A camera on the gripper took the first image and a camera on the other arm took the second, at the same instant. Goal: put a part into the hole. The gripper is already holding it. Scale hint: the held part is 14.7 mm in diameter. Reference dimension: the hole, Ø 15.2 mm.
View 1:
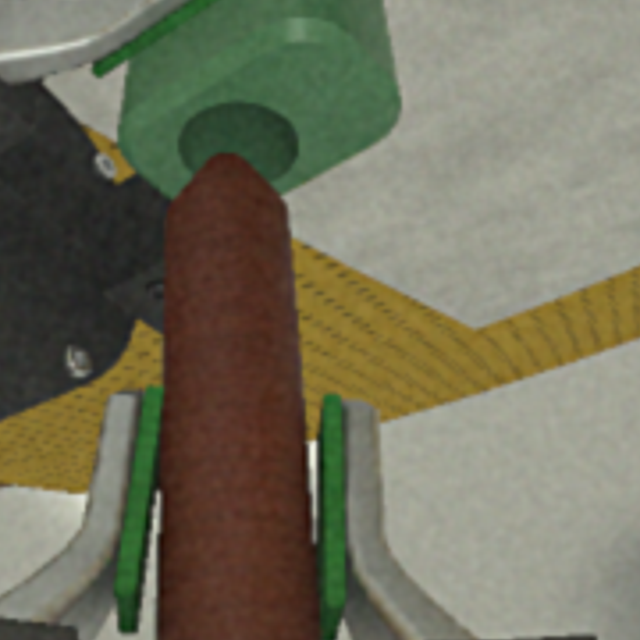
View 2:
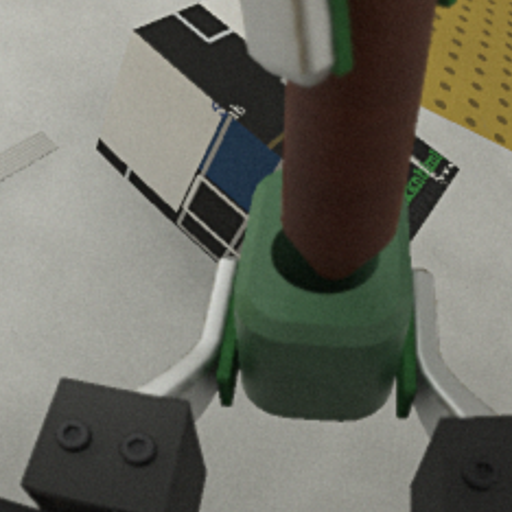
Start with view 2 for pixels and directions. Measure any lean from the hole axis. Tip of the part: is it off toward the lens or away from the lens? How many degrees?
Toward the lens, 1.7°
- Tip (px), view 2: [333, 264]

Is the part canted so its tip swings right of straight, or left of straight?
Left

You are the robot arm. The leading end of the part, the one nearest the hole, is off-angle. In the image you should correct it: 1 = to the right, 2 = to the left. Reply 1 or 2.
1

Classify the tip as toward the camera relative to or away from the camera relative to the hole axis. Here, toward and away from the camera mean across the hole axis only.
Toward
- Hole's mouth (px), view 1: [238, 147]
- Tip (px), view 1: [226, 167]
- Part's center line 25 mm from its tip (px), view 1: [231, 327]
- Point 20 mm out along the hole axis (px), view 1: [236, 271]
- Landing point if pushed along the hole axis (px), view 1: [226, 163]
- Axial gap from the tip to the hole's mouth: 0.7 mm
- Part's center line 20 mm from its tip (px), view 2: [347, 148]
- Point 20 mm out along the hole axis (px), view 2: [332, 140]

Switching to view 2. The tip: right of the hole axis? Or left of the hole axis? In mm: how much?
Right, 1.2 mm

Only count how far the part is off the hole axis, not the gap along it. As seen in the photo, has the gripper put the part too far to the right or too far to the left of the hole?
It has put it too far to the right.
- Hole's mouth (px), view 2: [325, 251]
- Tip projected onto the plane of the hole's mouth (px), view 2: [333, 268]

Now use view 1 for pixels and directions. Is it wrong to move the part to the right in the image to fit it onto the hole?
No

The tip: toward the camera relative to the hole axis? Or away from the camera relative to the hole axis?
Away

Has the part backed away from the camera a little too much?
Yes
